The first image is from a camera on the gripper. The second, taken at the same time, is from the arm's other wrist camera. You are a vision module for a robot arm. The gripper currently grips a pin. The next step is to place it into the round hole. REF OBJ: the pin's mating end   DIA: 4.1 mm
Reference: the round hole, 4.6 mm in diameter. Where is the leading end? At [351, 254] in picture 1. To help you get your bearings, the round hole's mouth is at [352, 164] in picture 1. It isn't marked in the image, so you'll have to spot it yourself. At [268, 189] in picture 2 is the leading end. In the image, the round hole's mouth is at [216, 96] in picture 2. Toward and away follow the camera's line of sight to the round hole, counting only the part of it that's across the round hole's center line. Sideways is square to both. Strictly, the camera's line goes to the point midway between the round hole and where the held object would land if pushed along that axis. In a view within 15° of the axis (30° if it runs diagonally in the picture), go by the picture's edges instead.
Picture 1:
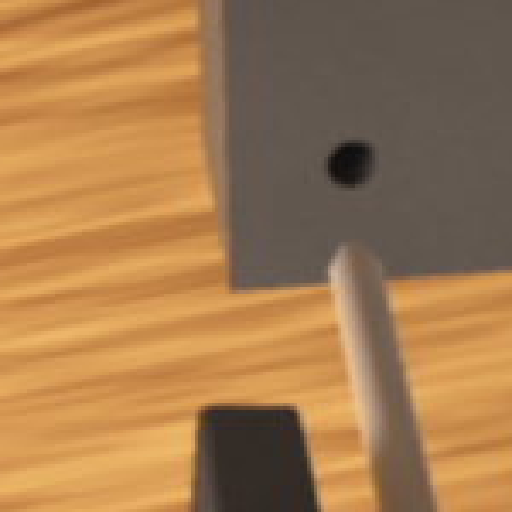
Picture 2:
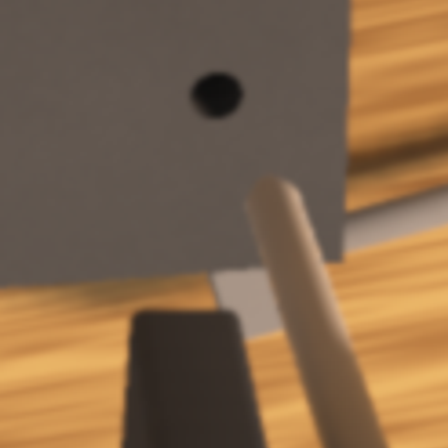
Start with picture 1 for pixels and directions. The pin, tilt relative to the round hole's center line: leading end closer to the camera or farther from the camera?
Closer

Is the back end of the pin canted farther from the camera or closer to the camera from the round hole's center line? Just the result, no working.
Farther
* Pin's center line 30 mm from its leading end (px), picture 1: [401, 482]
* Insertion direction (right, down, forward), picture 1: [0.00, -0.59, 0.81]
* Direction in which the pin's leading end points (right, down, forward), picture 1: [0.02, -0.64, 0.77]
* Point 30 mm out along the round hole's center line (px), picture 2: [261, 286]
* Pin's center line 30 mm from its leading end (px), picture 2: [335, 390]
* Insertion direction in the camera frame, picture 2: [0.00, -0.59, 0.81]
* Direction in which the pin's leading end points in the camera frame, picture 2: [-0.02, -0.54, 0.84]
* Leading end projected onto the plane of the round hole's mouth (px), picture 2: [243, 94]
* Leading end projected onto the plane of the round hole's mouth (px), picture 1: [326, 166]

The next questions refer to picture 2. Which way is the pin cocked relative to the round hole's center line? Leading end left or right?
Left

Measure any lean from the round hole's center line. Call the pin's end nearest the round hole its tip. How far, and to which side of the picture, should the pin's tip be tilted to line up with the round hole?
2° to the right
